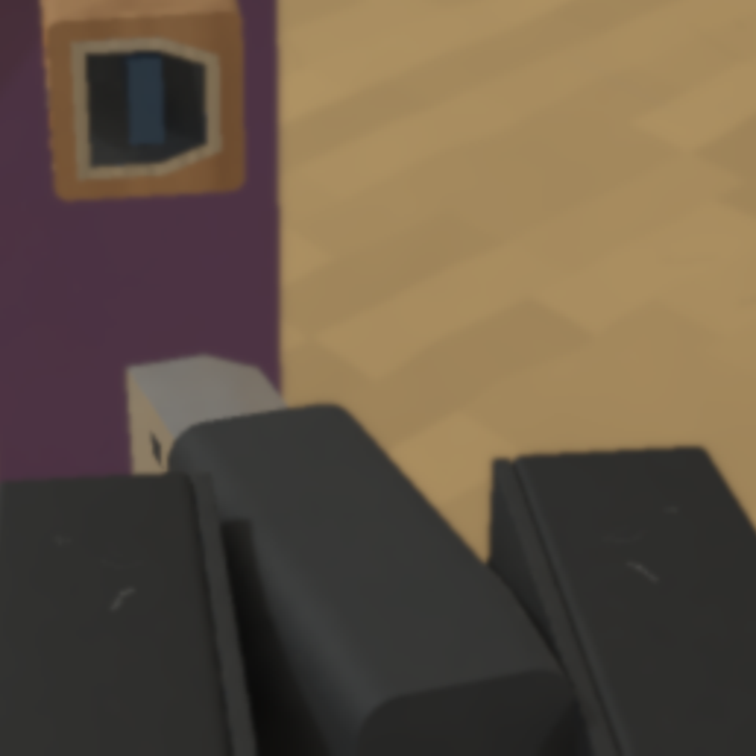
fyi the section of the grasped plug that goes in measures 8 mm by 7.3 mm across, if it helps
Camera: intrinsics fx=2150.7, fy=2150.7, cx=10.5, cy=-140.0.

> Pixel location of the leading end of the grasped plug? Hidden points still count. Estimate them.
(194, 425)

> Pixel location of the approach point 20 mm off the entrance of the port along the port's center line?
(173, 276)

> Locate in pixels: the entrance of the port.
(147, 107)

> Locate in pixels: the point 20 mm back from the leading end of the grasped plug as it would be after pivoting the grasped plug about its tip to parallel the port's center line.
(237, 696)

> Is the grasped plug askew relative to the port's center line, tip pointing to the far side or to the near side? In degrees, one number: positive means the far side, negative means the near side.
11

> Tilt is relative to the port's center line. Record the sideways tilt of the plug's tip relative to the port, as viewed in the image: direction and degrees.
Left, 13°

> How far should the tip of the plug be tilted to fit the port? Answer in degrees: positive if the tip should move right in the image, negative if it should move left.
+13°

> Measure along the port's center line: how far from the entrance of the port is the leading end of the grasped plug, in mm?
28.9 mm

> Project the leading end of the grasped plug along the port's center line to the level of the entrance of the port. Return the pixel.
(152, 156)

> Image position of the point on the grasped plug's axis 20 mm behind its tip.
(321, 603)

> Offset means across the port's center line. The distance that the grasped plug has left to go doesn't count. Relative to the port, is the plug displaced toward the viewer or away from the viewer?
Away from the viewer

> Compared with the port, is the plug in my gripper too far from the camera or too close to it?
It's too far from the camera.

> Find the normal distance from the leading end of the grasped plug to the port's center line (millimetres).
3.7 mm
